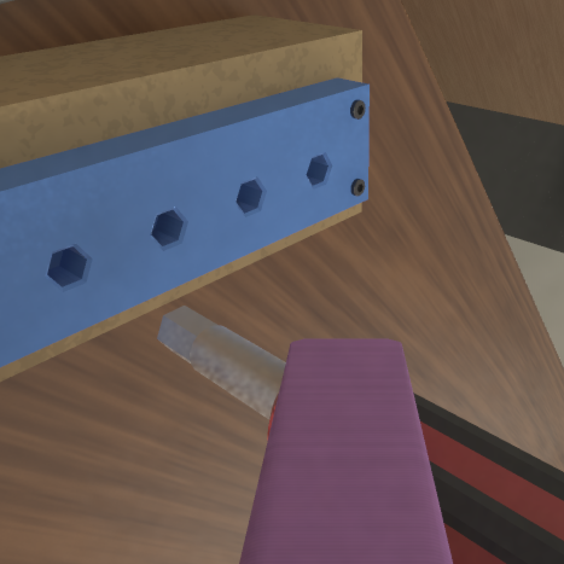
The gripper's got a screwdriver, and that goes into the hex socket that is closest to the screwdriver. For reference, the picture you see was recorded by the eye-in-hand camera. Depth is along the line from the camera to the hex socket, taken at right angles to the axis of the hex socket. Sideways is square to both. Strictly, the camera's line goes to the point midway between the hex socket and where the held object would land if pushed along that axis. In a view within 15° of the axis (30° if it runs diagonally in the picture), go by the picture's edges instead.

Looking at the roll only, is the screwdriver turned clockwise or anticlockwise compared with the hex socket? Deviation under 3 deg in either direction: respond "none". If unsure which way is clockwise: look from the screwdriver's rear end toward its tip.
none

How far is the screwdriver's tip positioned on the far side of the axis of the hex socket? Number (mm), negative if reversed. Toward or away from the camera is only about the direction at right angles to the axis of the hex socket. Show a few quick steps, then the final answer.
Tip at x=176, y=327, hex socket at x=69, y=268
Gap along the axis ≈ 36.4 mm
Pushed straight in, it lands at x=65, y=261
Its miss has a component of 6.4 px nearer to the camera
Scale that way ≈ 4.54 px/mm
Offset = 6.4 / 4.54 = 1.4 mm
Answer: -1.4

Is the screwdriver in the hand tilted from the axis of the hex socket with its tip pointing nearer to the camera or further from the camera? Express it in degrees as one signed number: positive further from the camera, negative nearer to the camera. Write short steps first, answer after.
If it were straight, the screwdriver would be seen about 43° from end-on
It's seen about 40° from end-on
Its rear end leans 43 - 40 = 3° nearer to the camera, so its tip points further from the camera
Answer: 3
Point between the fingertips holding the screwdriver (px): x=346, y=414
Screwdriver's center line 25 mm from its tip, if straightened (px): x=279, y=388
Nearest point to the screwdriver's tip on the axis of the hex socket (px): x=179, y=334
